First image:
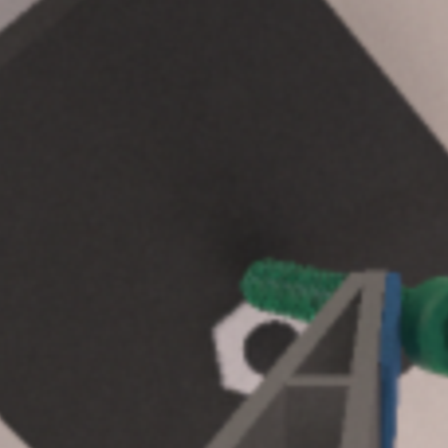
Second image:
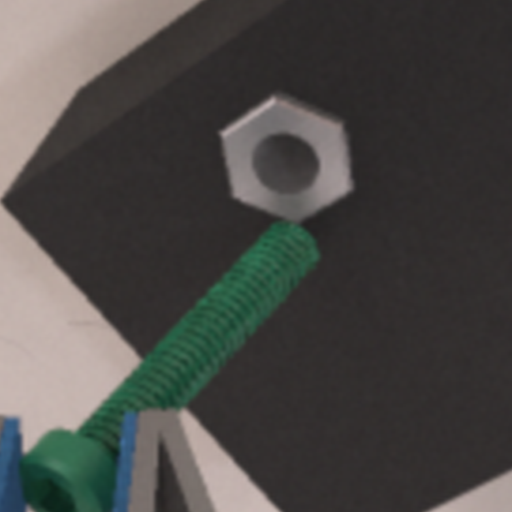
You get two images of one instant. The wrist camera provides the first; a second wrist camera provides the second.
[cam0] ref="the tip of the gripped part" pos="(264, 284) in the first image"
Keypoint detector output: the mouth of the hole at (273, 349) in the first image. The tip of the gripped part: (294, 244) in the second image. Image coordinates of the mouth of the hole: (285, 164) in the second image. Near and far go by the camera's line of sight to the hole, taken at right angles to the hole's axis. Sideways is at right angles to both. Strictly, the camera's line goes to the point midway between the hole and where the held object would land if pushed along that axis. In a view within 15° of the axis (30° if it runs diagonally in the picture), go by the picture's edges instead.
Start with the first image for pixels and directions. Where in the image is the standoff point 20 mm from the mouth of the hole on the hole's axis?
(298, 407)
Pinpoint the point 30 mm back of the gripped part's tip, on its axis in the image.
(403, 316)
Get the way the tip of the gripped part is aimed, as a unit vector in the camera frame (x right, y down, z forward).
[-0.54, -0.10, 0.84]
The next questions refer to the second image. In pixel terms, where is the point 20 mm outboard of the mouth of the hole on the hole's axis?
(243, 263)
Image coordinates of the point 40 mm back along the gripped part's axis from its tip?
(59, 494)
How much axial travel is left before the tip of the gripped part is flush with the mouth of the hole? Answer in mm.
1.7 mm
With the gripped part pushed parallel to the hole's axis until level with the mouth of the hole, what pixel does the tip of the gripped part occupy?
(297, 236)
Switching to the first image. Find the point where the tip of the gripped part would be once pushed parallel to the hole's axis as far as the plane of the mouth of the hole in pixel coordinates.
(262, 280)
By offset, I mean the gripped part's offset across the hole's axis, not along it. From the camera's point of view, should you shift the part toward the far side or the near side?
The far side
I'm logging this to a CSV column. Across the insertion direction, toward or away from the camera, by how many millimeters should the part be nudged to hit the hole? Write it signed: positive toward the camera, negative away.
-8.0
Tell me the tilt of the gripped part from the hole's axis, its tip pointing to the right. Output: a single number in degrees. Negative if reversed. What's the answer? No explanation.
-21
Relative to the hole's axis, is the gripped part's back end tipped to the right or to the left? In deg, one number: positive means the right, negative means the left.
21
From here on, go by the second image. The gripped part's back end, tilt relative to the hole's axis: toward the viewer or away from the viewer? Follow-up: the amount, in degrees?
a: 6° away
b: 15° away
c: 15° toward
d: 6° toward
b
